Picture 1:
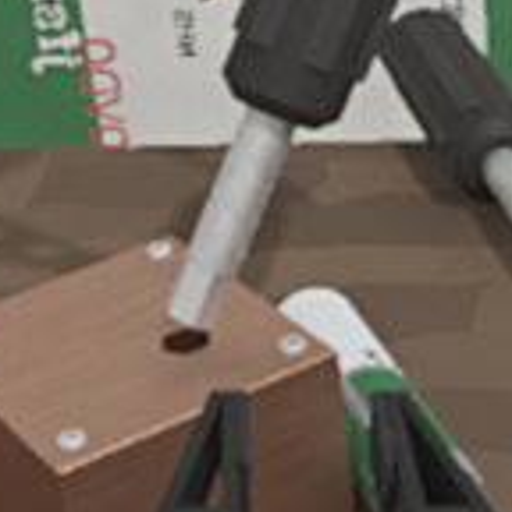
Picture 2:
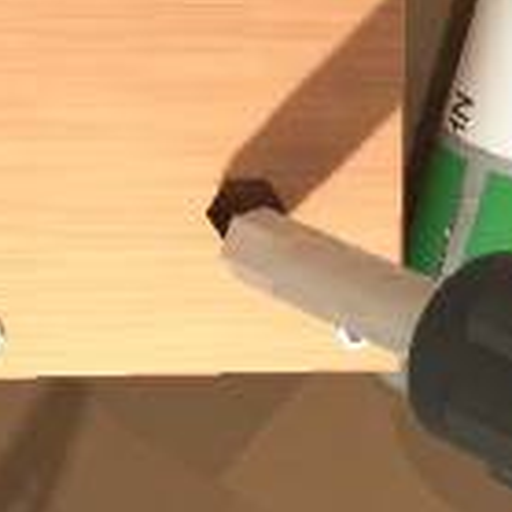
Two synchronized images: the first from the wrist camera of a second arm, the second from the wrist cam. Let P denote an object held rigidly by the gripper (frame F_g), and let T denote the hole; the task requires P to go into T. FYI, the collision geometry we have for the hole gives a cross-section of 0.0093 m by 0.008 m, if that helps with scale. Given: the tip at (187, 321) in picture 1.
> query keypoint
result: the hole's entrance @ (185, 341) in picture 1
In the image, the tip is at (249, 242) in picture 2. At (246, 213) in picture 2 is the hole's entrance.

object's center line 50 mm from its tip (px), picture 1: (303, 41)
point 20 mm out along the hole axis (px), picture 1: (170, 238)
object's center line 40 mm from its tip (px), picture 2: (483, 348)
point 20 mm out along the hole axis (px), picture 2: (254, 272)
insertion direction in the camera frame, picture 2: [-0.23, -0.42, 0.88]
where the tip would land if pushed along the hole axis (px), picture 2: (247, 228)
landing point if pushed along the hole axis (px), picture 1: (191, 345)
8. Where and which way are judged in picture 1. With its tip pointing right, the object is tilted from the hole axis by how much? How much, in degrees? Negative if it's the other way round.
-30
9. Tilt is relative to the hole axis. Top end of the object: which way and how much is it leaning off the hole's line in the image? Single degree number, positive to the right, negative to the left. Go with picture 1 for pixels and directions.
30°
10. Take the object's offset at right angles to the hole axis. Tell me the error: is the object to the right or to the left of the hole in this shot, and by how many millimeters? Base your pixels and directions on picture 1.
To the right, 0.9 millimeters
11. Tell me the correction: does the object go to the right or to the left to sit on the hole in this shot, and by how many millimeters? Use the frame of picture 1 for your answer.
To the left, 0.9 millimeters
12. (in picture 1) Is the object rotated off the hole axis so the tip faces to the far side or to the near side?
near side
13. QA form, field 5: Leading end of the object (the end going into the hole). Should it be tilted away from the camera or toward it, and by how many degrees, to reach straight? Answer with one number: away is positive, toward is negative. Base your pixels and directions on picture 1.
17°
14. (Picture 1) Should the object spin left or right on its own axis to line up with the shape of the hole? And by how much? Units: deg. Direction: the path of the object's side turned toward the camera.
left, 4°
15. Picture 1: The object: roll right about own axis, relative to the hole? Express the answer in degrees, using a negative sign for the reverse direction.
+4
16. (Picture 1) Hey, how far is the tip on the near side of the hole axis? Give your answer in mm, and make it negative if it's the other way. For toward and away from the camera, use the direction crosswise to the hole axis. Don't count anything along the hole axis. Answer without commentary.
+1.7
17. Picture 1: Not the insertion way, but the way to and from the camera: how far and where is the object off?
1.7 mm too close to the camera
